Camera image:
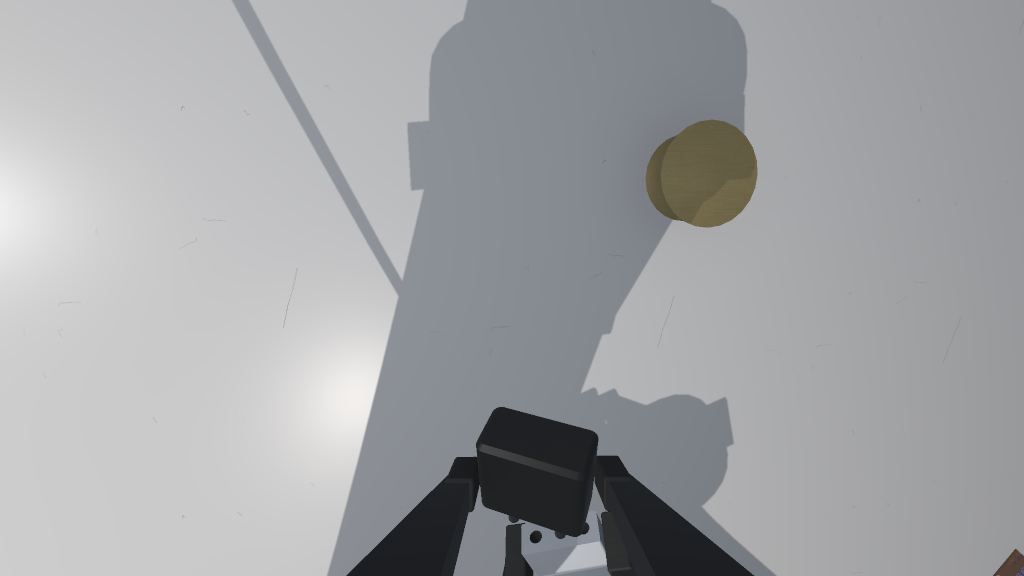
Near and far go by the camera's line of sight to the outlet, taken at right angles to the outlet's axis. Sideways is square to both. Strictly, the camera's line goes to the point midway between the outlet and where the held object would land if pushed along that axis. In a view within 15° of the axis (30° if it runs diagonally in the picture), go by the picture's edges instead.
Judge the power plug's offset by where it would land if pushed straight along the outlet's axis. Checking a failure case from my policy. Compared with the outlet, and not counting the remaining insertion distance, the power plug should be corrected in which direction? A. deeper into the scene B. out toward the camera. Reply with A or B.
B

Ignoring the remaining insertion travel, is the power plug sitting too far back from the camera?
Yes.

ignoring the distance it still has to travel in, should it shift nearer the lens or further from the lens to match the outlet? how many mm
nearer the lens, 5.5 mm

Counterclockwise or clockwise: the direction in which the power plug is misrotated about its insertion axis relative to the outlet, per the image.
clockwise

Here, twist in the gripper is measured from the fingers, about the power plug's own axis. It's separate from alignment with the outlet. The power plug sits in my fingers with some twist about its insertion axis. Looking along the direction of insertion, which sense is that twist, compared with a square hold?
Clockwise

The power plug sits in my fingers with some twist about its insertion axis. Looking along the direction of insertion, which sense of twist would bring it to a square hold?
Counterclockwise

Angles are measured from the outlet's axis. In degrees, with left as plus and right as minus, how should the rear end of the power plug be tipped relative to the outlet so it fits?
+17°

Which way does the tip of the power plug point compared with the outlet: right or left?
Left

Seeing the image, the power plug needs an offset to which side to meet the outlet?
The right
